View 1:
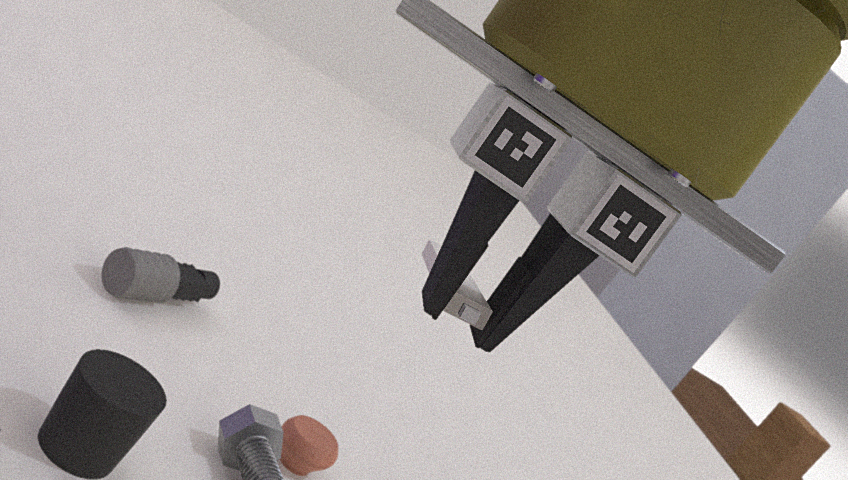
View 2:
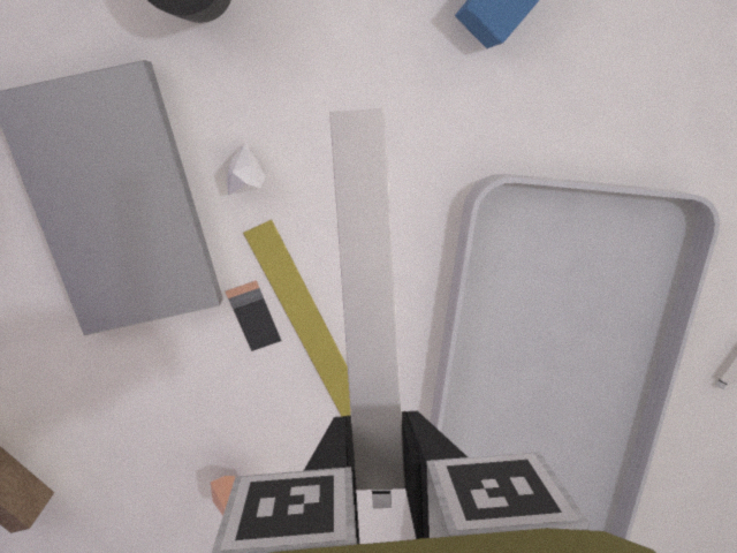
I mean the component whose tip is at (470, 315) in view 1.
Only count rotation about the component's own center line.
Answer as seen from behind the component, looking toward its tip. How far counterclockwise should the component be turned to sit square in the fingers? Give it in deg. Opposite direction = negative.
+7

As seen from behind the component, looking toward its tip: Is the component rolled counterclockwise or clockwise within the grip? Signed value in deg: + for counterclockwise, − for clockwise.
-7
